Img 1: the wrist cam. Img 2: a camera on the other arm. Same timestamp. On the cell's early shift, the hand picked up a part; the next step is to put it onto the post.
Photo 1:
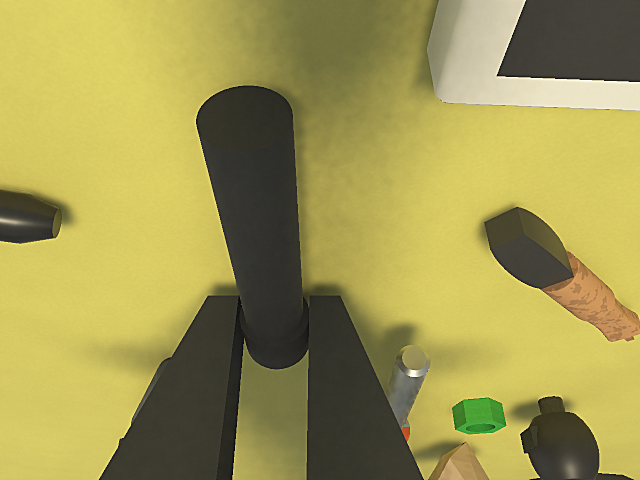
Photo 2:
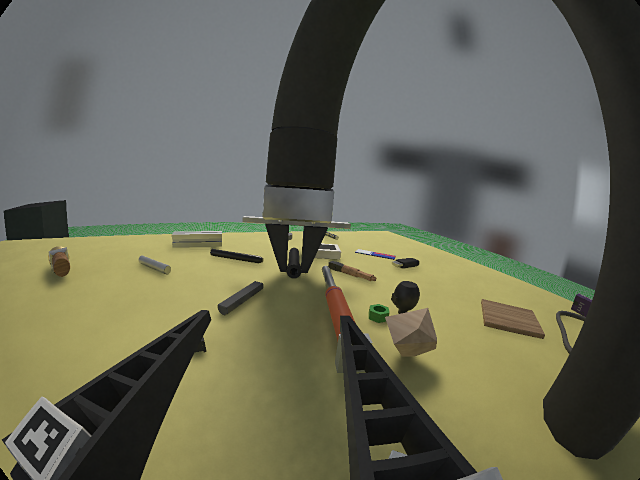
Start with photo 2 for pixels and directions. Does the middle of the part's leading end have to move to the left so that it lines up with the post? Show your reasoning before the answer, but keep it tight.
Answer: Leading end at [293, 271], post at [325, 268]
Gap along the axis ≈ 0.1 mm
Pushed straight on, it lands at [293, 271]
Its miss has a component of 31.6 px to the left
Scale that way ≈ 0.93 px/mm
Offset = 31.6 / 0.93 = 34.0 mm
Answer: No

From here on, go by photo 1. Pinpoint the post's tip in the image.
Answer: [414, 358]

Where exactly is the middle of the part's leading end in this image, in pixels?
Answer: [278, 339]

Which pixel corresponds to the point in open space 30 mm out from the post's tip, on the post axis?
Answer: [436, 300]

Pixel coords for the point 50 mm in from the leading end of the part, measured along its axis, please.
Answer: [260, 218]

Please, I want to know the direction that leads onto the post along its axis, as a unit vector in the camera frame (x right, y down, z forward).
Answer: [0.00, 0.57, 0.82]

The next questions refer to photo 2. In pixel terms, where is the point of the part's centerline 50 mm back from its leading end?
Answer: [294, 257]

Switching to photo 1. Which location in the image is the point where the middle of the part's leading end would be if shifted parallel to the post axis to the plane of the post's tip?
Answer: [278, 339]
